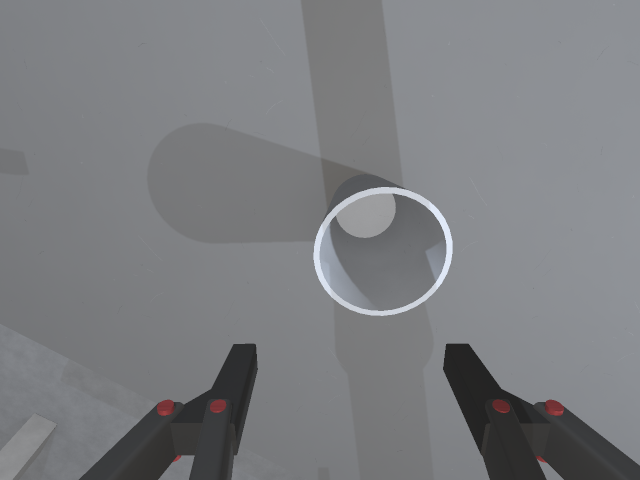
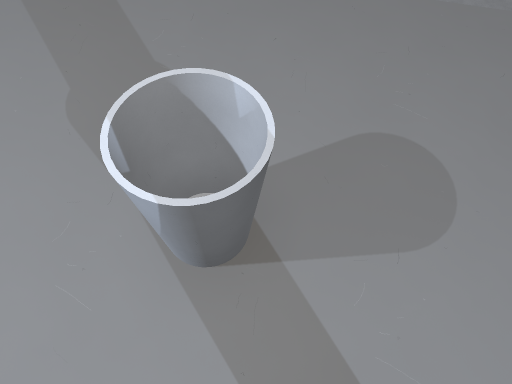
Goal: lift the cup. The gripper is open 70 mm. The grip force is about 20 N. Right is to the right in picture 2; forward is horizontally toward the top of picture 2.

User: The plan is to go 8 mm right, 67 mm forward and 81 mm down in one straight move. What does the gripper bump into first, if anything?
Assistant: Nothing
